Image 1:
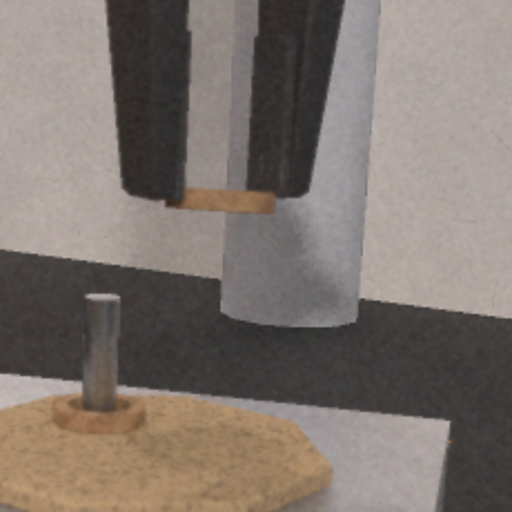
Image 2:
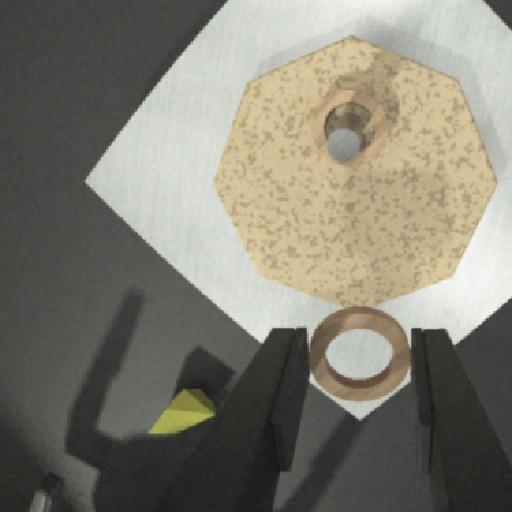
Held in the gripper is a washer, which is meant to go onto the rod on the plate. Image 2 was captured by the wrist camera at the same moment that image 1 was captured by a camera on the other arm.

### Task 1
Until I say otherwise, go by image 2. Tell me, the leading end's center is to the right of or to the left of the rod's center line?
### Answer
Right

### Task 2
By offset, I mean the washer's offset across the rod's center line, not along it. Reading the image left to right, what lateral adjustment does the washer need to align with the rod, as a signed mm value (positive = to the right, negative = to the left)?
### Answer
-11.2 mm

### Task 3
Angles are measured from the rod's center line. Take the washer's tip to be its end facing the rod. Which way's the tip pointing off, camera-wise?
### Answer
Away from the camera.

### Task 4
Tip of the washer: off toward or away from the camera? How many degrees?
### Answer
Away, 5°

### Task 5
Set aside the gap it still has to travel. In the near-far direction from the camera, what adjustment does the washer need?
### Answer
Move it nearer the camera.

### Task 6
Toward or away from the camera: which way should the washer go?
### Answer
Toward the camera

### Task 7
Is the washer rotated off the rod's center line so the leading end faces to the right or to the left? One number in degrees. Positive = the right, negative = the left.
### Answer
-3

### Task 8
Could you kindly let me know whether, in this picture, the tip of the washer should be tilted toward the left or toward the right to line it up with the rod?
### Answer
The tip should be tilted toward the right.

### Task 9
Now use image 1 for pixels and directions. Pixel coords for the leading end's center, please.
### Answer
(219, 211)

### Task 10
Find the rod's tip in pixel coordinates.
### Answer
(102, 296)

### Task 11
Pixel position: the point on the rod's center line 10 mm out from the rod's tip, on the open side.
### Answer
(103, 254)

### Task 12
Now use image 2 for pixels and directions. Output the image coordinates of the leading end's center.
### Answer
(359, 350)

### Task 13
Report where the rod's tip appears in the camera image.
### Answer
(343, 145)

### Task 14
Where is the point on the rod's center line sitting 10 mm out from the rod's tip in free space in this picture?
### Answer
(340, 153)

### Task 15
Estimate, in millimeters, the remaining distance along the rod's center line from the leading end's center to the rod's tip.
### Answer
25.1 mm

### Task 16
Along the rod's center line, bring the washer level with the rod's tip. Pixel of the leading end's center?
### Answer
(362, 300)

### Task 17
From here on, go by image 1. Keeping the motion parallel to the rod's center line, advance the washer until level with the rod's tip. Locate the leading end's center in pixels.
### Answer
(213, 330)
